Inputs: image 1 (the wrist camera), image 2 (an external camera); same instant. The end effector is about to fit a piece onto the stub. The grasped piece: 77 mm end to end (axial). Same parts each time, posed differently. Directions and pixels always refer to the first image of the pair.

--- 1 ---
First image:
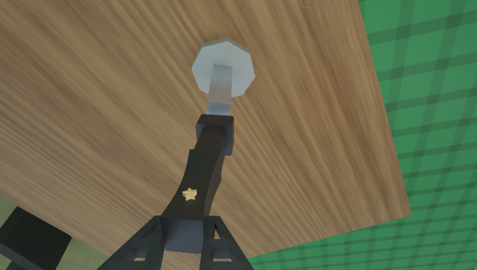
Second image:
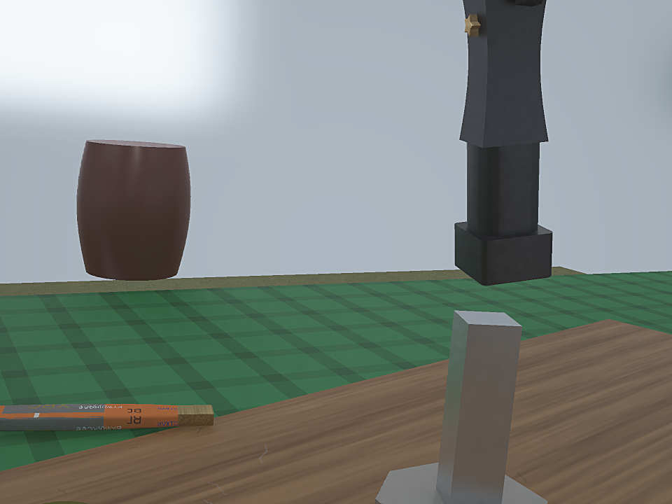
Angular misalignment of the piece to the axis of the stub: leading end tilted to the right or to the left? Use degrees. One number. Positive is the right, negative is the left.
6.1
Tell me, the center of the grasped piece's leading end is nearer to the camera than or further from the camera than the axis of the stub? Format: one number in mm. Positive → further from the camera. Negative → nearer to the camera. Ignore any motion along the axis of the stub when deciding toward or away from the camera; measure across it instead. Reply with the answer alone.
3
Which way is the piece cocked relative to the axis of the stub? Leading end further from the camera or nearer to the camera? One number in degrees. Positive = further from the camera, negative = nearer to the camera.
8.0
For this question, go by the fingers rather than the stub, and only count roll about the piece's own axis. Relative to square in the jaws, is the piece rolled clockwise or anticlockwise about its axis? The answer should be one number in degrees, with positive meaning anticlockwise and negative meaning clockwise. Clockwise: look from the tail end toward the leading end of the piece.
-0.4
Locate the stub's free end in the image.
[217, 112]
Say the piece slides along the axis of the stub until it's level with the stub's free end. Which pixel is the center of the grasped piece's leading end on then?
[218, 116]

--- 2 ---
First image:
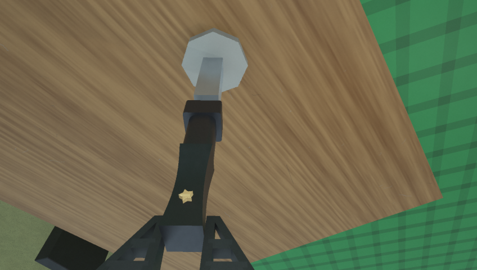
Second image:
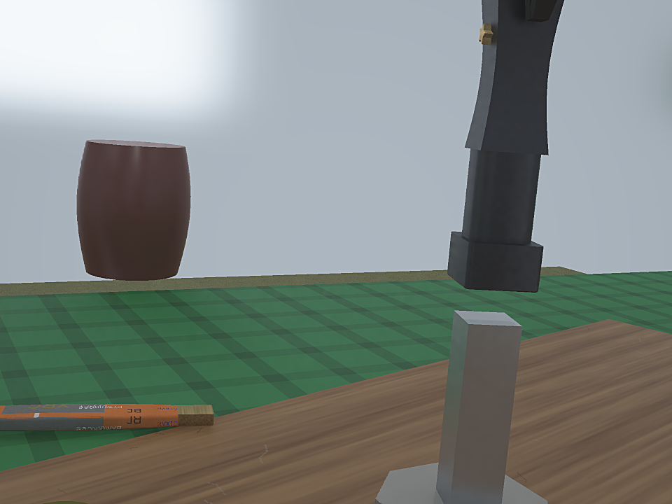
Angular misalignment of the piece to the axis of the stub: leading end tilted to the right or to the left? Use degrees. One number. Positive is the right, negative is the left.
0.0
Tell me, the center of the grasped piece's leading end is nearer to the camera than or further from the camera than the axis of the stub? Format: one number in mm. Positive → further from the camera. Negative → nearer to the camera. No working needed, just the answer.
0
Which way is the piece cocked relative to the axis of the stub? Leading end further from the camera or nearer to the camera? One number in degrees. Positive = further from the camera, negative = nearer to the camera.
0.0
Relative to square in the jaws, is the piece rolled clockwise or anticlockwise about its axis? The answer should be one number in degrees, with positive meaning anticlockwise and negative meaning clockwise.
0.0
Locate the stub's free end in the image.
[206, 105]
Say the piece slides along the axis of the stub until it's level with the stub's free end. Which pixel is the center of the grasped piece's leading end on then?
[206, 105]

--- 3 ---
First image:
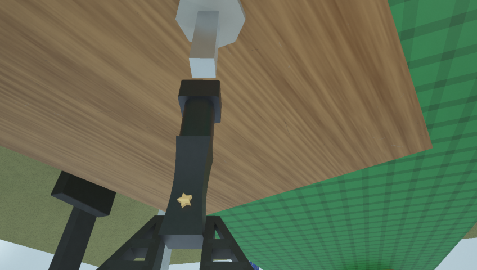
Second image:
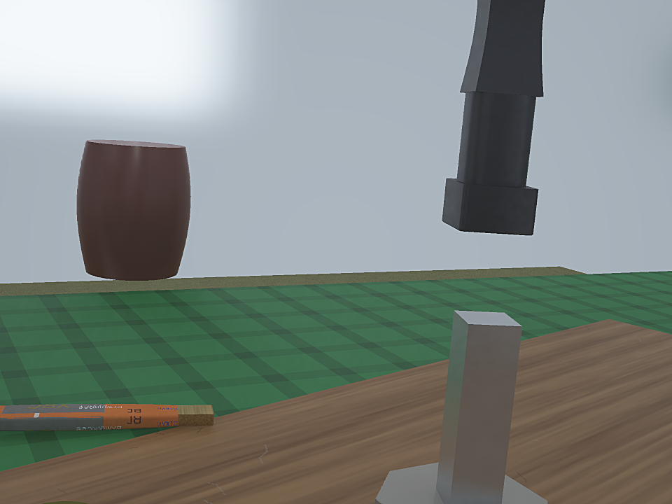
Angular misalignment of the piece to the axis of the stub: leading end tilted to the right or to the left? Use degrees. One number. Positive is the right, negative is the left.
-0.2
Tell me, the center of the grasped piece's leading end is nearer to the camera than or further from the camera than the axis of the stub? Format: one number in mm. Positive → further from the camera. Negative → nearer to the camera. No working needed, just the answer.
-3
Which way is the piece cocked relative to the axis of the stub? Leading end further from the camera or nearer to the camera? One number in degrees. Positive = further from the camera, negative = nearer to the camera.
-0.2
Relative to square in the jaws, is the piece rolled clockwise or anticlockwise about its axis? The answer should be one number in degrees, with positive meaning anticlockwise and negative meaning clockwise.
0.0
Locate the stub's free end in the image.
[202, 68]
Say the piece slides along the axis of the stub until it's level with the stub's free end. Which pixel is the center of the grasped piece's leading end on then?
[206, 65]
